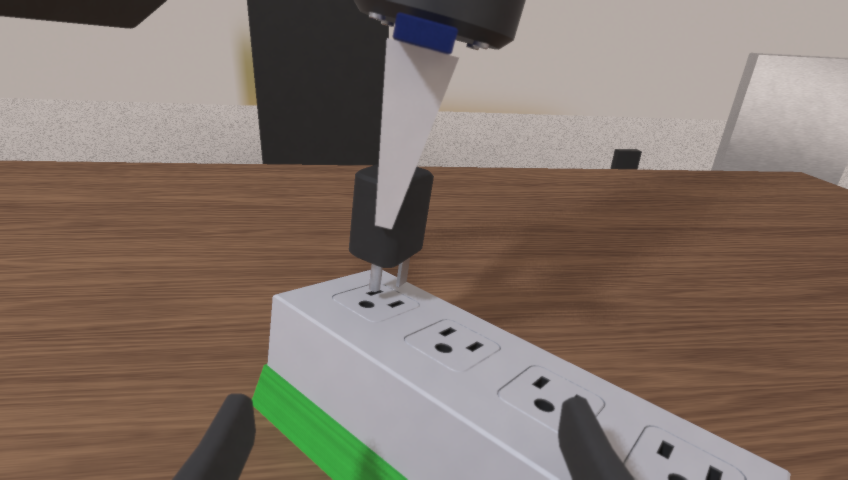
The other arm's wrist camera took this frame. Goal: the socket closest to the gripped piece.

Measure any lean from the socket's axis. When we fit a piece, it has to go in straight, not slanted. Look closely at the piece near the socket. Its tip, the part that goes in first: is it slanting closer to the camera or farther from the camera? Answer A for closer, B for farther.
B
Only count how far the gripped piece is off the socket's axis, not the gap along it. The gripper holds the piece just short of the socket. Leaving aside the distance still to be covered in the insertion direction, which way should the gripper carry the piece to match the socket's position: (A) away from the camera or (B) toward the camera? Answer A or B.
B
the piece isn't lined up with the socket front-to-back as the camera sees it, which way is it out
back, away from the camera
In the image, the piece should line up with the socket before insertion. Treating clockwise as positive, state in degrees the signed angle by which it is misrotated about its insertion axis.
-11°
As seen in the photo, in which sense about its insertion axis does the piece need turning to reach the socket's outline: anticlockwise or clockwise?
clockwise
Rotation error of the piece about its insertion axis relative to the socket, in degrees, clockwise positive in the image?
-11
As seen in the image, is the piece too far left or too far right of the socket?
Too far right
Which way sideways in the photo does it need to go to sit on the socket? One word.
left
